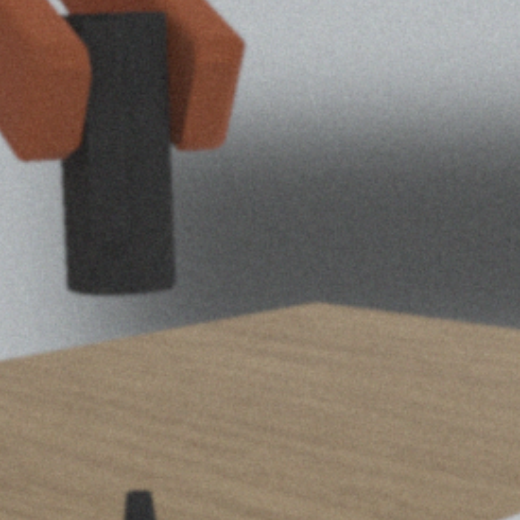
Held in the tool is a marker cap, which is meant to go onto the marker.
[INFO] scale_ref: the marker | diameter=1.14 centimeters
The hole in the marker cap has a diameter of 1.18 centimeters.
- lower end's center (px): (121, 287)
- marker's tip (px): (138, 492)
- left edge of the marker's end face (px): (125, 493)
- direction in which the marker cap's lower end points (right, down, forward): [0.03, 0.99, 0.15]
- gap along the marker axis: 27 mm
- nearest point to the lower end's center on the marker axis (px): (130, 290)
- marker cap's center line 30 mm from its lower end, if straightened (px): (111, 55)
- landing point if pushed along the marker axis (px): (130, 488)
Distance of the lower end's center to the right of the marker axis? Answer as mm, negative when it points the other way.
-1
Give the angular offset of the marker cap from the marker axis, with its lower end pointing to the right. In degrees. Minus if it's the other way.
0
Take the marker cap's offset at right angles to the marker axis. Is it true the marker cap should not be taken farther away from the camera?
Yes
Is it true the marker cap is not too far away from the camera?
No
